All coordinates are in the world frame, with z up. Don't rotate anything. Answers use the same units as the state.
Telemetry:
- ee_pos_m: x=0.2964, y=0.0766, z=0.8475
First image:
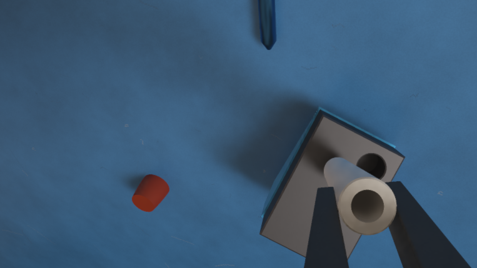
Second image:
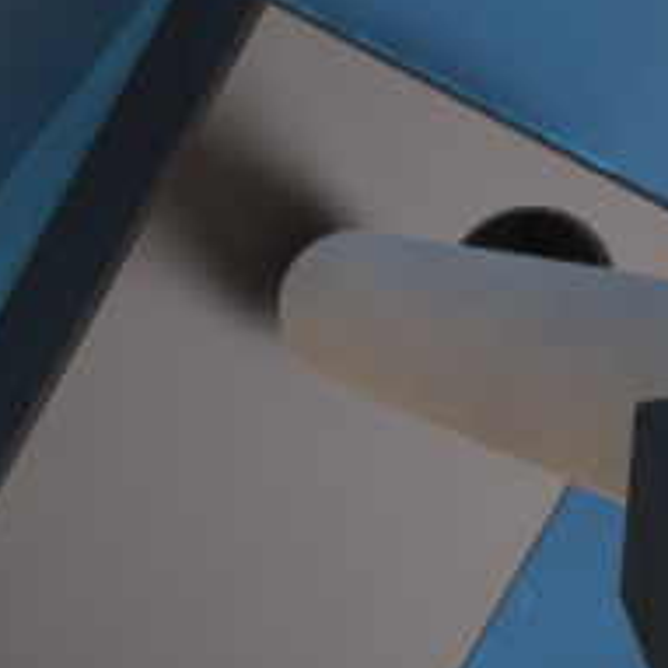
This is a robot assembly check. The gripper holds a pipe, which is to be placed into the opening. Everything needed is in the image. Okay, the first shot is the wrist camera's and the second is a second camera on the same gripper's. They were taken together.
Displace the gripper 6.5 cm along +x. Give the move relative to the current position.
x=0.0650, y=0.0000, z=0.0000
